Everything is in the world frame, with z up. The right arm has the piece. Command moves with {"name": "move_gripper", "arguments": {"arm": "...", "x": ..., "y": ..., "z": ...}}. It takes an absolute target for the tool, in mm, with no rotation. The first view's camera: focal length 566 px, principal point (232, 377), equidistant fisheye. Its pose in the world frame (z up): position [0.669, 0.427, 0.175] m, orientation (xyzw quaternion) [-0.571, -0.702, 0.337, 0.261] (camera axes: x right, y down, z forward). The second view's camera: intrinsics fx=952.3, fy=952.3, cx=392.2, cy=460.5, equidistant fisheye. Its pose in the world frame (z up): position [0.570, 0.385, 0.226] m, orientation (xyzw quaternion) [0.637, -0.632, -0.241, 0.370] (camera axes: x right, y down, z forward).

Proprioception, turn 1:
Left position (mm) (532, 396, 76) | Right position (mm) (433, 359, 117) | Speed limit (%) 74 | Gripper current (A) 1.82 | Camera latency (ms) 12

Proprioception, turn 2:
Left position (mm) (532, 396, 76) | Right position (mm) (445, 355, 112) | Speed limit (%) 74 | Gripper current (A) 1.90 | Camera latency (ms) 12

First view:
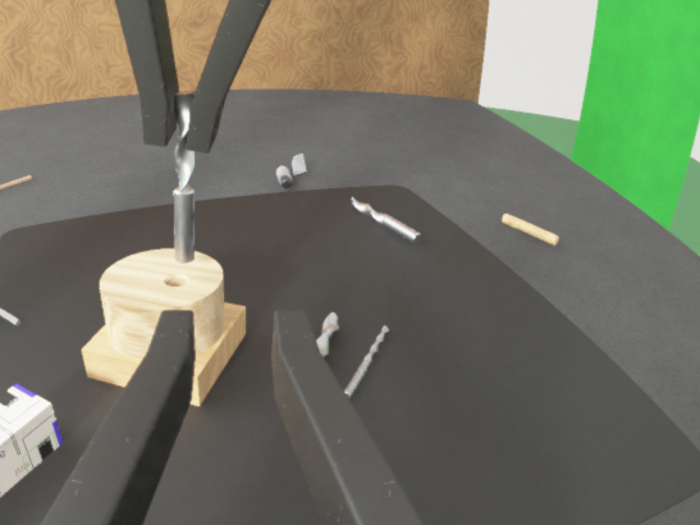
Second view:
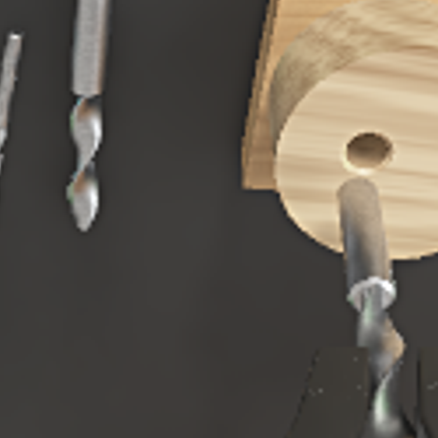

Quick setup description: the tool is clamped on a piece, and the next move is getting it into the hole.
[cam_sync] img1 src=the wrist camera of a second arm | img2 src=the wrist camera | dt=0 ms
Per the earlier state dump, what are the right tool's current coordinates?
(445, 355, 112)
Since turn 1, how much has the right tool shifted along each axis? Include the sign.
(12, -4, -5)
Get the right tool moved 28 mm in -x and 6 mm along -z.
{"name": "move_gripper", "arguments": {"arm": "right", "x": 417, "y": 355, "z": 106}}
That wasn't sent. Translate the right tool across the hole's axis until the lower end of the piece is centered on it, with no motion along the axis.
{"name": "move_gripper", "arguments": {"arm": "right", "x": 449, "y": 352, "z": 112}}
